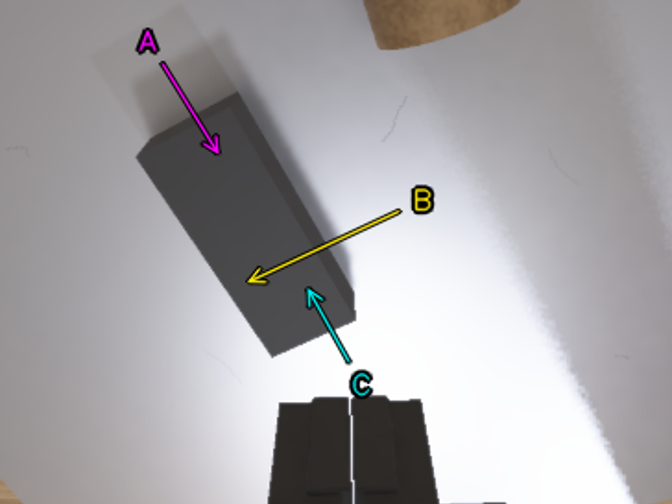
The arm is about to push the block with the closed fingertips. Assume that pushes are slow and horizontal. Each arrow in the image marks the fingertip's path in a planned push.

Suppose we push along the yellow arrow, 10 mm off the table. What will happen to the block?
It slides, and turns clockwise by about 50° (seen from above).
